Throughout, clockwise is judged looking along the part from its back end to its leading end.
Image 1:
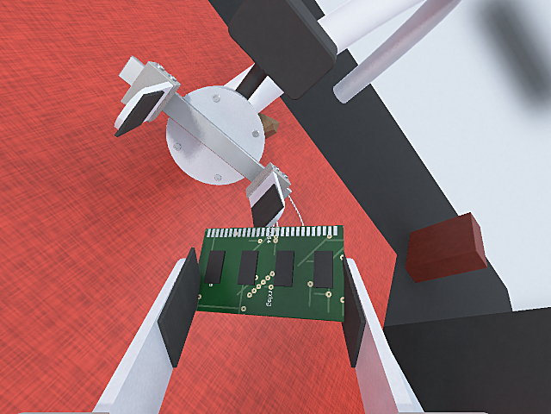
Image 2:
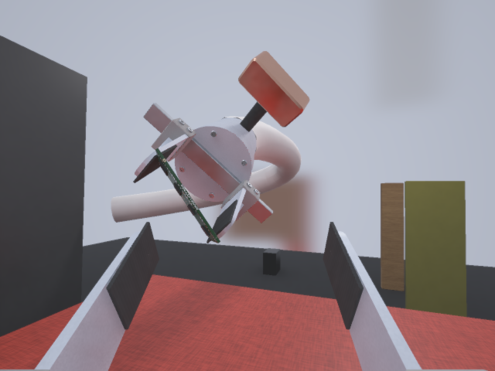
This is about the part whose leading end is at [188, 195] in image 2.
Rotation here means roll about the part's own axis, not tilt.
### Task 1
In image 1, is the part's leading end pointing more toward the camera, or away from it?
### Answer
Away
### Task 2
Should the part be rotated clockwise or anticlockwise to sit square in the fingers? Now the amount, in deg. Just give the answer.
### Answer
Clockwise, 16 degrees
